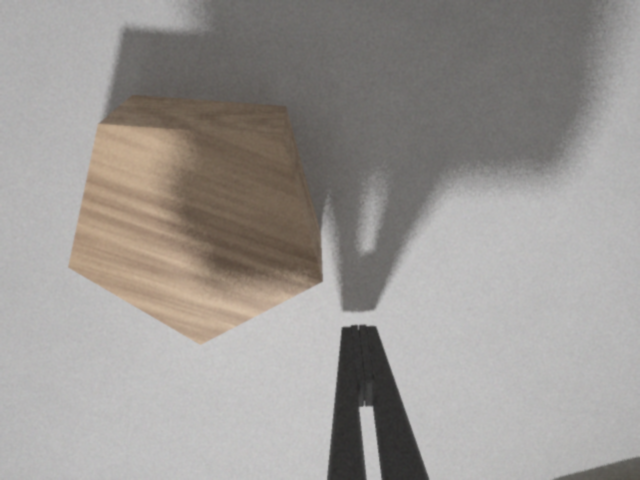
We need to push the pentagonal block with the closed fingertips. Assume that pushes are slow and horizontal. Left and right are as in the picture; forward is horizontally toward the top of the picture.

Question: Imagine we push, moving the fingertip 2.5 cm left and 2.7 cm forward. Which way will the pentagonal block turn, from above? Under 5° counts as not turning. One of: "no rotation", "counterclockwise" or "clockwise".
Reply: no rotation

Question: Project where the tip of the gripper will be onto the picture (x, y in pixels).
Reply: (263, 255)
